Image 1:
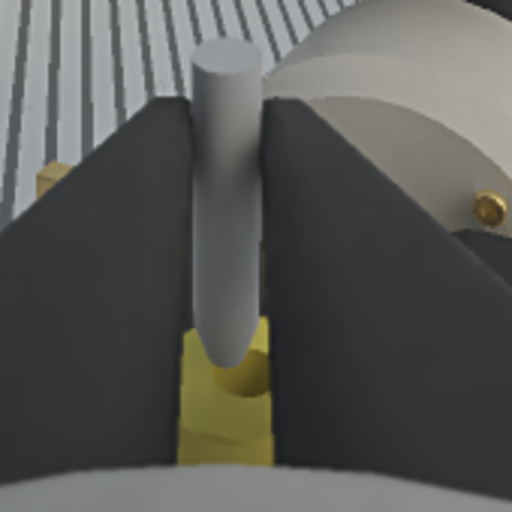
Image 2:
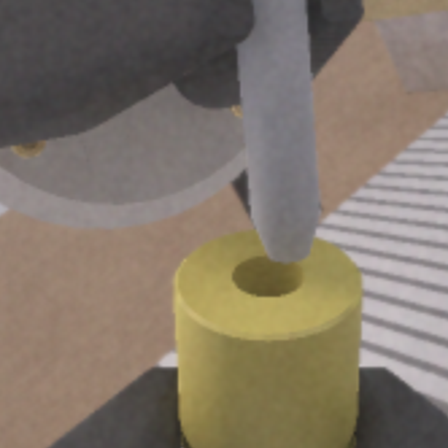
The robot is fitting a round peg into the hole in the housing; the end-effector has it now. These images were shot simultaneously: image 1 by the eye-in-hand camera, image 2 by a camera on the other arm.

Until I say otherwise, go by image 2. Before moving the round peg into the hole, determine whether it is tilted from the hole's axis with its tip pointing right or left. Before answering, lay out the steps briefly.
Tip at [289, 253]
20 mm back along its center line: [273, 53]
If it were straight, that would be at [291, 60]
The difference has a component of 17.8 px left
At about 10.93 px/mm, that's 17.8 / 10.93 = 1.6 mm
Its rear end leans asin(1.6 / 20) = 5° that way, so its tip points right
Answer: Right
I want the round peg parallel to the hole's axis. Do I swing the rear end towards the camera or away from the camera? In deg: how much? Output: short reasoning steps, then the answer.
If it were straight, the round peg would be seen about 58° from end-on
It's seen about 67° from end-on
Its rear end leans 67 - 58 = 9° away from the camera, so its tip points towards the camera
Answer: Towards, 9 degrees
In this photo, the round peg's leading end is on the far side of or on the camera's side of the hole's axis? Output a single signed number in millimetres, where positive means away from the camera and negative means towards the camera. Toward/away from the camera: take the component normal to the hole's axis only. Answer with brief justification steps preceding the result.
Image 2: tip at [289, 253], hole at [268, 275]
Image 1: tip at [226, 351], hole at [246, 371]
Let g be the gap along the axis, d the offset away from image 2's camera, and s the offset to the right in image 2
s ≈ 2.0 mm
In image 2 it looks 2.1 mm out along the axis: 0.83 g + 0.56 d - 0.01 s = 2.1
In image 1 it looks 1.7 mm out along the axis: 0.81 g - 0.53 d + 0.26 s = 1.7
Solving: g = 2.0 mm, d = 0.8 mm
Answer: 0.8
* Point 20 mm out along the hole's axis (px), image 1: [247, 183]
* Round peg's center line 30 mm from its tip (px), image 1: [226, 93]
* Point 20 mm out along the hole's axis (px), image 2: [268, 84]
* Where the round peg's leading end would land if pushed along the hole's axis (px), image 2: [288, 271]
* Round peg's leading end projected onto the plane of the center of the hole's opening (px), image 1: [226, 370]
